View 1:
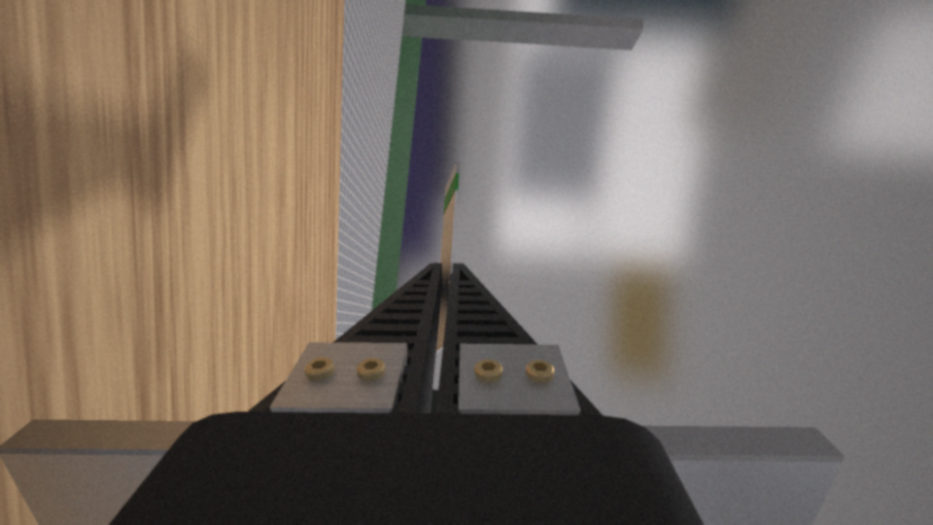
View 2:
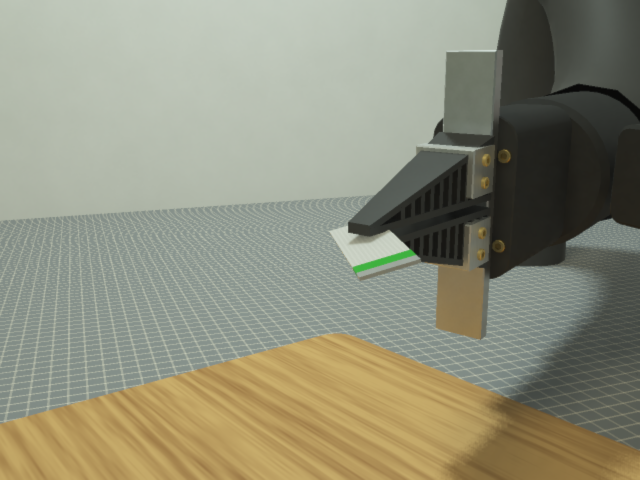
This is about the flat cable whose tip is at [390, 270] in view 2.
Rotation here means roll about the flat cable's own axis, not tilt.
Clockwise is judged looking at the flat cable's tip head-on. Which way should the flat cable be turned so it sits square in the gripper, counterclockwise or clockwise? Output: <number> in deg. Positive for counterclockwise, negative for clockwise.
-15
